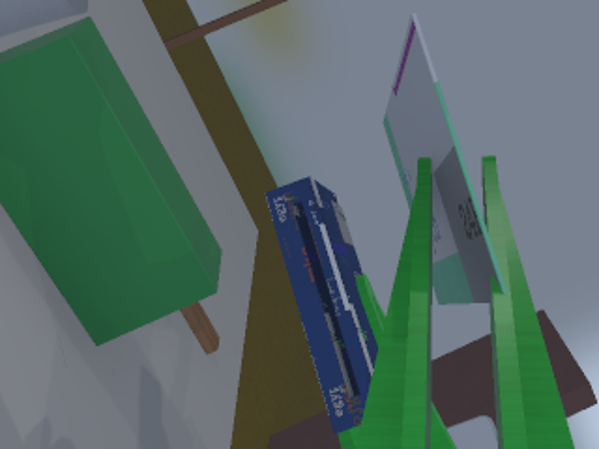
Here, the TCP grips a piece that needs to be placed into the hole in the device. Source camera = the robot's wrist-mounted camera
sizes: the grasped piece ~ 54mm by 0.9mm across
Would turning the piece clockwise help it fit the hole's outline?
No.

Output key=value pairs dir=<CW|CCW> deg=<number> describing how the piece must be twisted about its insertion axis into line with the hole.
dir=CCW deg=2

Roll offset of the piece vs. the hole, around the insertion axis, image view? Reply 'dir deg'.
cw 2

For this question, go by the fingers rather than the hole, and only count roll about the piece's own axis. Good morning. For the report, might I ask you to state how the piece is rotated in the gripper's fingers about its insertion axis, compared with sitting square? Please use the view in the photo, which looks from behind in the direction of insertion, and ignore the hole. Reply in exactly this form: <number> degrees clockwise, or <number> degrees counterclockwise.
17 degrees counterclockwise

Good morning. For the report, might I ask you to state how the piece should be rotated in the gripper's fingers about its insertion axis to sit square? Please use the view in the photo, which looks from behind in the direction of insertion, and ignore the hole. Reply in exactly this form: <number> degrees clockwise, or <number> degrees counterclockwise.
17 degrees clockwise

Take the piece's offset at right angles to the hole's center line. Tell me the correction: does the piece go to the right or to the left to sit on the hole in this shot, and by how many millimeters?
To the left, 25 millimeters

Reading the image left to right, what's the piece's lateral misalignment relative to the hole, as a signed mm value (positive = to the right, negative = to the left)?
+25 mm

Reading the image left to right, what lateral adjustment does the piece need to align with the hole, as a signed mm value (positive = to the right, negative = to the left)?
-25 mm

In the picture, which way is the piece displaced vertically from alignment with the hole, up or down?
Up

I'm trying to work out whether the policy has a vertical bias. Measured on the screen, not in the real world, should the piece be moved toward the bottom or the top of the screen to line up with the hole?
Bottom

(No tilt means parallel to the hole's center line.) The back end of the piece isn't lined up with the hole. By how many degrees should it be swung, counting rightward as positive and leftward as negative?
-12°

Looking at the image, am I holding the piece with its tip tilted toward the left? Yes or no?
Yes

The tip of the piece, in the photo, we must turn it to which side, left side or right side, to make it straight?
right
